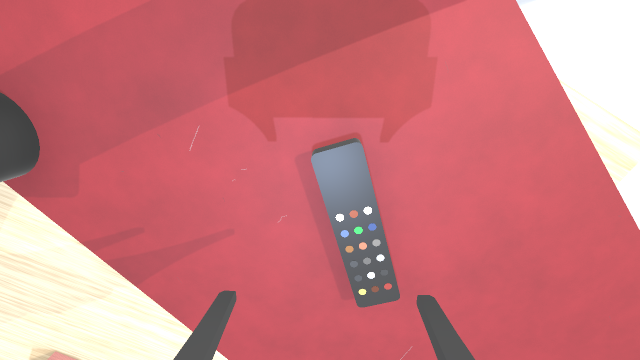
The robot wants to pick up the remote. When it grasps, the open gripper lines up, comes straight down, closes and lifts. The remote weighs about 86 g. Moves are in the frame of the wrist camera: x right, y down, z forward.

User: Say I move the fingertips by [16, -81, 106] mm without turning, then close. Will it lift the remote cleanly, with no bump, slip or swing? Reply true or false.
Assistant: false
